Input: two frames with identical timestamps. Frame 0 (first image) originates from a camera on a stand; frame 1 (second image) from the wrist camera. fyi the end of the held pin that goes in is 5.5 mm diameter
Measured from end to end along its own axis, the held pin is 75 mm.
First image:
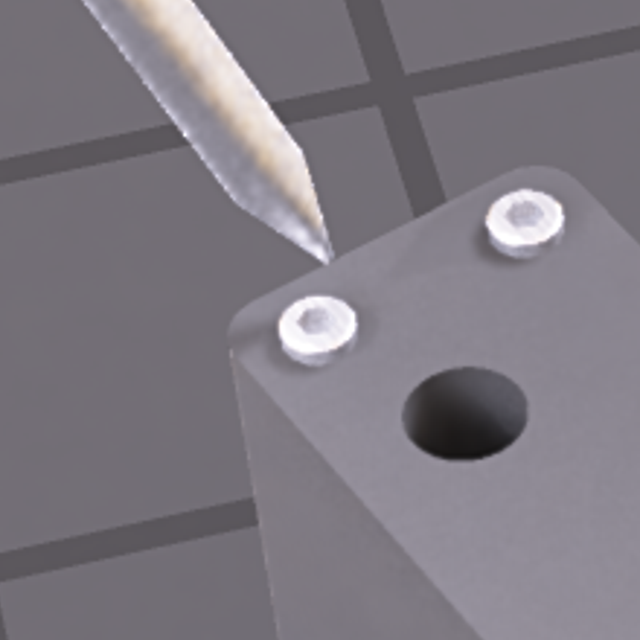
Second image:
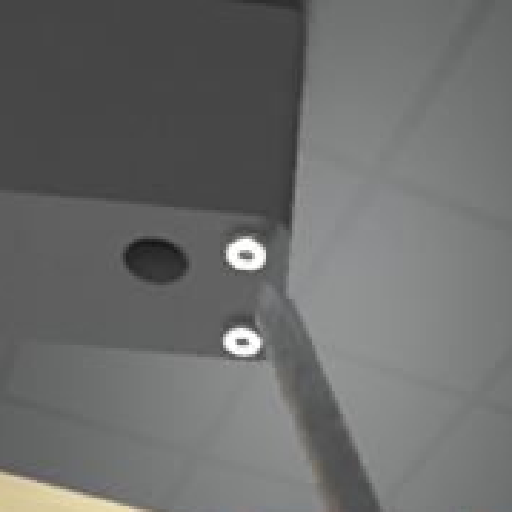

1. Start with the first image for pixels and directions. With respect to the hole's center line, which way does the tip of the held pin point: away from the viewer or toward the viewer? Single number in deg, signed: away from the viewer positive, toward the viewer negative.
-4

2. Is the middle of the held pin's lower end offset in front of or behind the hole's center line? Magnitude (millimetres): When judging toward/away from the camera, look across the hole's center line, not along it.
Behind, 12 mm

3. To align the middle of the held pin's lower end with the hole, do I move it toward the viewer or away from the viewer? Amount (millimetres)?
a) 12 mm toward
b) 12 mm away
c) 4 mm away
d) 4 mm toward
a

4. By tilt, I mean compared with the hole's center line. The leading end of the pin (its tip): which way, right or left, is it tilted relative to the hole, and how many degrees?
Right, 23°
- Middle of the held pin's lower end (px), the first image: (328, 258)
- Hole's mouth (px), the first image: (465, 413)
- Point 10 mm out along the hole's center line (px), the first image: (453, 307)
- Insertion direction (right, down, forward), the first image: [0.04, 0.58, 0.82]
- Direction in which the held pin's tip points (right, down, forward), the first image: [0.43, 0.53, 0.73]
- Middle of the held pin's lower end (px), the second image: (264, 284)
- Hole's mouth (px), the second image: (155, 261)
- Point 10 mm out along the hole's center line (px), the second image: (146, 317)
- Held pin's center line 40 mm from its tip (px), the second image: (333, 461)
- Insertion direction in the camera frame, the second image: [0.01, -0.80, 0.60]
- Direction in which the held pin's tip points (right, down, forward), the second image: [-0.26, -0.57, 0.78]
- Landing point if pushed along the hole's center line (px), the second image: (266, 264)
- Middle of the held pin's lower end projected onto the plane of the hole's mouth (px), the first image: (333, 296)
